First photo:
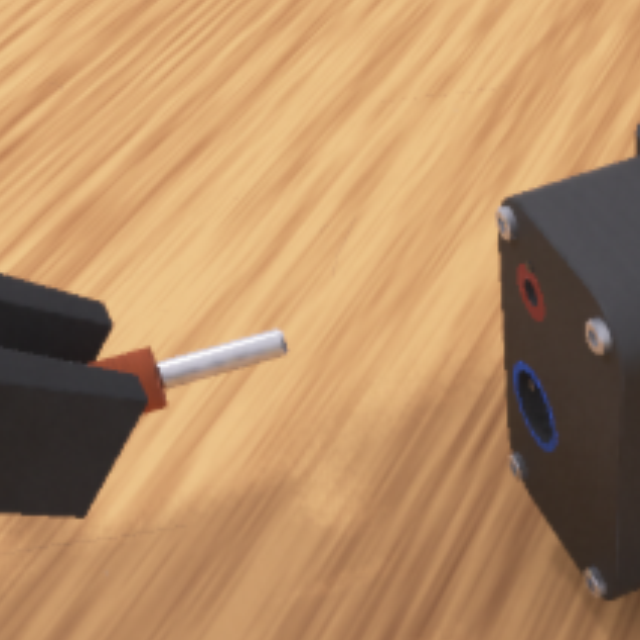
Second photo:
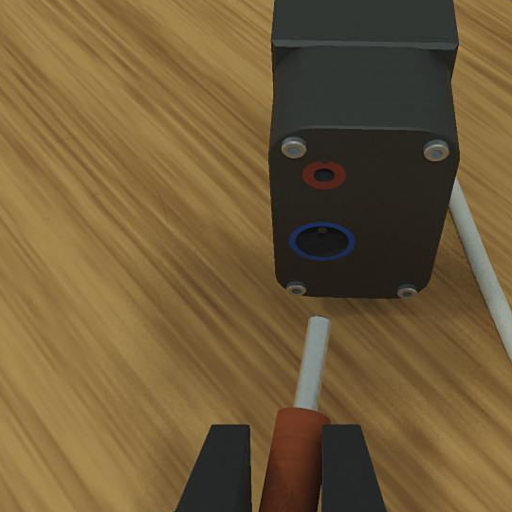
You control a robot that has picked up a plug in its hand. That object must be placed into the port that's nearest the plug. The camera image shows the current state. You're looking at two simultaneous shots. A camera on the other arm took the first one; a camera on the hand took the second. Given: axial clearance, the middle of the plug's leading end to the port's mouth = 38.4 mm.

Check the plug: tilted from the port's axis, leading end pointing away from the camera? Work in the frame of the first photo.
no

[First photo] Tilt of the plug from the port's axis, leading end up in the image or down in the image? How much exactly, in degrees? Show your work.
Leading end at (285, 341)
20 mm back along its center line: (143, 380)
If it were straight, that would be at (145, 387)
The difference has a component of 7.5 px up in the image
At about 7.35 px/mm, that's 7.5 / 7.35 = 1.0 mm
Its tail end leans asin(1.0 / 20) = 3° that way, so its leading end points down in the image
Final answer: 3 deg down

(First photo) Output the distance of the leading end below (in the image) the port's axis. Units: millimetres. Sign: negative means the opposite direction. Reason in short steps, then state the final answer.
Leading end at (285, 341), port at (530, 292)
Gap along the axis ≈ 38.4 mm
Pushed straight in, it lands at (529, 259)
Its miss has a component of 32.1 px up in the image
Scale that way ≈ 6.67 px/mm
Offset = 32.1 / 6.67 = 4.8 mm
Final answer: -4.8

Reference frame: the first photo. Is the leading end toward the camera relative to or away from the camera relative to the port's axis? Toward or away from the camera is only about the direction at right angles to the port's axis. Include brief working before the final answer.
The first photo: leading end at (285, 341), port at (530, 292)
The second photo: leading end at (320, 318), port at (324, 175)
Let g be the gap along the axis, d the offset away from the first photo's camera, and s the offset downward in the first photo
s ≈ -4.8 mm
In the first photo it looks 34.9 mm out along the axis: 0.94 g + 0.33 d = 34.9
In the second photo it looks -0.1 mm across the axis (right is positive): -0.74 d + 0.67 s = -0.1
Solving: g = 38.6 mm, d = -4.2 mm
Final answer: toward
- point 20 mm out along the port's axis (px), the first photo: (409, 334)
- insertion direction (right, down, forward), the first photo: [0.90, -0.32, 0.30]
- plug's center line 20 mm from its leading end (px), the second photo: (301, 429)
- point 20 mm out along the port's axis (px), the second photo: (322, 252)
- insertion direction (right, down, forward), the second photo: [0.03, -0.80, 0.60]
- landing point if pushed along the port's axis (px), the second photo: (323, 155)
